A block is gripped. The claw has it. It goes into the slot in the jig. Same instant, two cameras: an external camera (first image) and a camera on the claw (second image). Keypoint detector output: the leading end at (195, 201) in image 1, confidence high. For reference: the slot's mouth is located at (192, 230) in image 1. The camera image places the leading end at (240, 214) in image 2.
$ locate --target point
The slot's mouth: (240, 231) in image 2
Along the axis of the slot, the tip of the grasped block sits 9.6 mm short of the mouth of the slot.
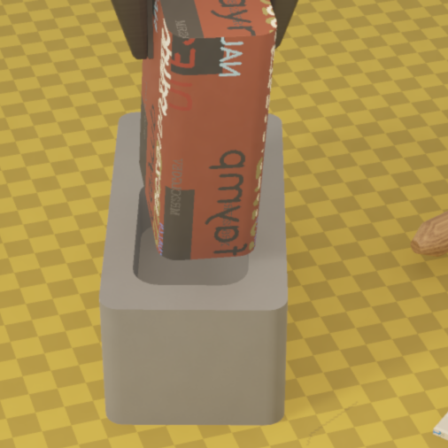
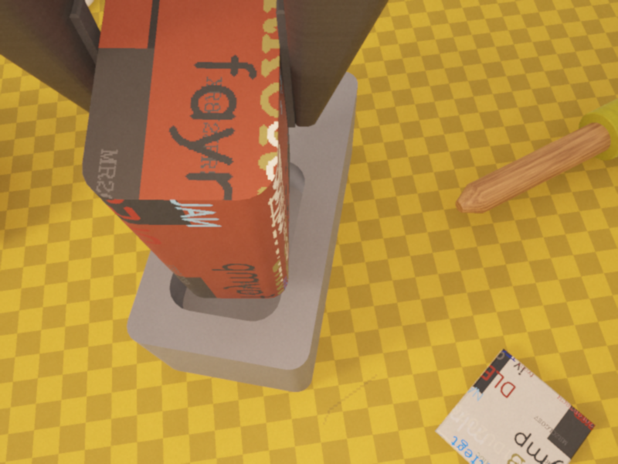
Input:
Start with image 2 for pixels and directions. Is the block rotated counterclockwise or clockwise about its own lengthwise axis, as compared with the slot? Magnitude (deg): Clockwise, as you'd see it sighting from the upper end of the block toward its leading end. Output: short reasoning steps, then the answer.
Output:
Across its leading end, its midline runs from (191, 214) to (289, 214)
Matched to the slot, that would run from (192, 206) to (288, 223)
So it's rolled about 10° counterclockwise
=> 10° counterclockwise
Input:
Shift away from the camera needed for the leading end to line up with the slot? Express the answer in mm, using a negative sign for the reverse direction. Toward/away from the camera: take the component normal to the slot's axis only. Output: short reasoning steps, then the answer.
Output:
Image 2: leading end at (240, 214), slot at (240, 231)
Image 1: leading end at (195, 201), slot at (192, 230)
Let g be the gap along the axis, d the offset away from image 2's camera, and s the offset to the right in image 2
s ≈ 1.7 mm
In image 2 it looks 4.8 mm out along the axis: 0.44 g + 0.9 d - 0.01 s = 4.8
In image 1 it looks 8.6 mm out along the axis: 0.82 g + 0.51 d + 0.27 s = 8.6
Solving: g = 9.5 mm, d = 0.7 mm
=> -0.7
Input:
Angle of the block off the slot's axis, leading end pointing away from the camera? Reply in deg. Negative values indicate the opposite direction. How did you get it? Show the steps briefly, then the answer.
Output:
If it were straight, the block would be seen about 28° from end-on
It's seen about 21° from end-on
Its upper end leans 28 - 21 = 7° toward the camera, so its leading end points away from the camera
=> 7
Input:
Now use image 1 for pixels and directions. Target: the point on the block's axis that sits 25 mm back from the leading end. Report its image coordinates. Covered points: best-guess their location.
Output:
(200, 137)
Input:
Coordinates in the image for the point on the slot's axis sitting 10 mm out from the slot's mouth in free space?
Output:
(191, 203)
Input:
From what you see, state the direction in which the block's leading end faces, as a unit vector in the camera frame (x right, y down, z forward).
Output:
[-0.08, 0.71, 0.70]
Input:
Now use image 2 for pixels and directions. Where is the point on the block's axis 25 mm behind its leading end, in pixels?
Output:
(230, 182)
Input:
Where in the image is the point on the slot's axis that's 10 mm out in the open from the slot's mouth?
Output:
(235, 217)
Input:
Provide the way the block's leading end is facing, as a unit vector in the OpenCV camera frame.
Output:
[-0.02, 0.30, 0.95]
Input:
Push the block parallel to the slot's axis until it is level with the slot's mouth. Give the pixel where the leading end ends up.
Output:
(244, 227)
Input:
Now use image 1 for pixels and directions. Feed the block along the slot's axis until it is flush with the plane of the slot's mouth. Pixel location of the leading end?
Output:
(196, 227)
